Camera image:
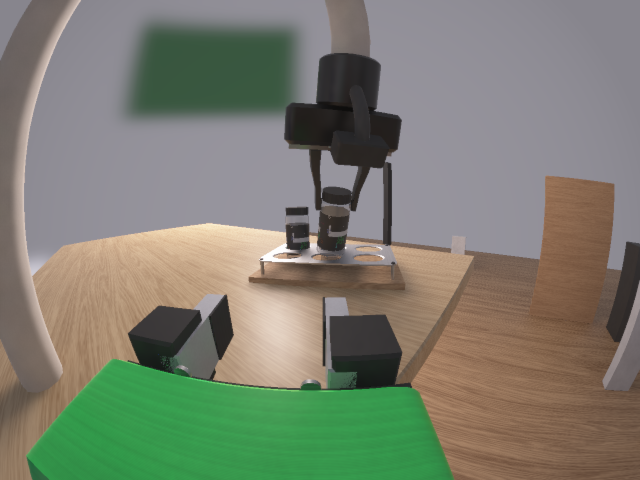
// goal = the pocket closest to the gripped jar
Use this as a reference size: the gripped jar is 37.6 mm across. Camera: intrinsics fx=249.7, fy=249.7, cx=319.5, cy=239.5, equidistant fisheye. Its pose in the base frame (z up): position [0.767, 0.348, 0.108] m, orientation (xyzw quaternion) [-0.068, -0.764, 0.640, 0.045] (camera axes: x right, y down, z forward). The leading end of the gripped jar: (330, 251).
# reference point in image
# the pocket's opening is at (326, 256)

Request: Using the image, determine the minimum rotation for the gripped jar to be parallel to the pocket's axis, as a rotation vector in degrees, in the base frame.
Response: [18, 3, 0]
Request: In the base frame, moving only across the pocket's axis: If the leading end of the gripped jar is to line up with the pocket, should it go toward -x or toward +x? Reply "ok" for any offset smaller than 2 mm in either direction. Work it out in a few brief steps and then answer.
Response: Move to the right ≈ -5.0 mm, along [-0.98, 0.19, 0.00]
Move away from the viewer ≈ -0.3 mm, along [-0.19, -0.98, 0.00]
x: -5.0 × -0.98 + -0.3 × -0.19 = 5.0 mm
Final answer: +x
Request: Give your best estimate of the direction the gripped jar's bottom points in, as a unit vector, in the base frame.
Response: [0.05, -0.32, -0.95]
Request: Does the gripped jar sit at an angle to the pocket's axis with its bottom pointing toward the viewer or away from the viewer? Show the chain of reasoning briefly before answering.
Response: If it were straight, the gripped jar would be seen about 77° from end-on
It's seen about 60° from end-on
Its top leans 77 - 60 = 17° toward the viewer, so its bottom points away from the viewer
Final answer: away
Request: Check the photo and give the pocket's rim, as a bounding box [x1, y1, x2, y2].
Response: [312, 253, 341, 260]
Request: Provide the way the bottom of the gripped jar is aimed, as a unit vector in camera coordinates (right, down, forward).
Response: [-0.08, 0.88, 0.47]
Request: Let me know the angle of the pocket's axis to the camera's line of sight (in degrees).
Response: 76
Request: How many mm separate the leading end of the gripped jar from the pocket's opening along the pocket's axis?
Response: 7.4 mm
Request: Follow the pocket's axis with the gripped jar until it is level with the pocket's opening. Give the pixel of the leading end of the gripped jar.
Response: (330, 256)
